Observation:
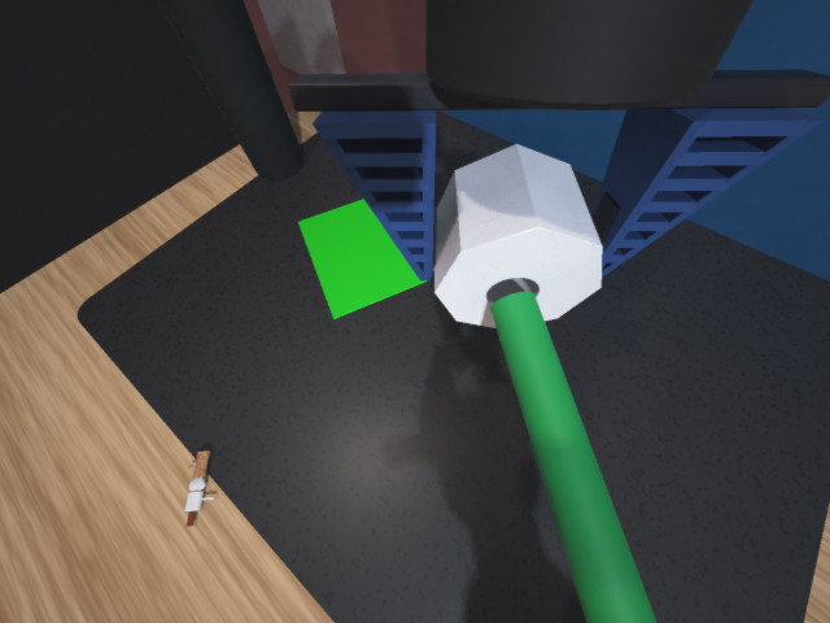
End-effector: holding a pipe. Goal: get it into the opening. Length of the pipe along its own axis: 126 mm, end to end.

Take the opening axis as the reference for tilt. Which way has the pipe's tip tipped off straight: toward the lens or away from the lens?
Toward the lens, by 12°.
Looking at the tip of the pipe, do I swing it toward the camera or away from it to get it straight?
Away
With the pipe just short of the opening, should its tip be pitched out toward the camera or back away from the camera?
Back away from the camera
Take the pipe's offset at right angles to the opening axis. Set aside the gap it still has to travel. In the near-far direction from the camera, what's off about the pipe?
It's too far from the camera.
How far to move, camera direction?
2.5 mm toward the camera.
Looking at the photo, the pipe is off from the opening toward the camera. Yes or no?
No
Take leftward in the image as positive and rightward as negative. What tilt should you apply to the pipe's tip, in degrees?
-8°
